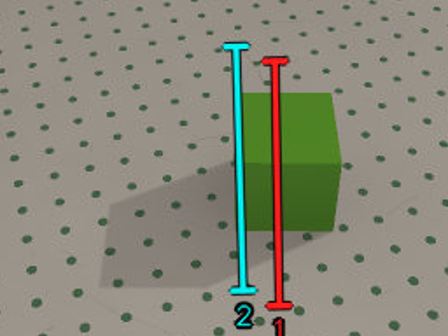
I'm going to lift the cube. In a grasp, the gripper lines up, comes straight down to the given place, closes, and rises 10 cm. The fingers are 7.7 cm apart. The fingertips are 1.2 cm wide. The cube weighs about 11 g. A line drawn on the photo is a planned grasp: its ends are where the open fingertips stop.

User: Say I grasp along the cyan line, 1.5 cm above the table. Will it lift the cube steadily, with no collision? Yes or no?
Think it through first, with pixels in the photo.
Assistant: Open fingertips: (243, 290) and (236, 46)
Way in: clear.
The fingers overlap it by 0.8 cm from their tips.
Width at the pads: 2.2 cm
Once gripped, the pads press on it head-on.
Weight: about 11 g
Center of mass: (283, 161), 0.9 cm horizontally from the middle of where it's gripped
The pads can hold that.
Answer: Yes
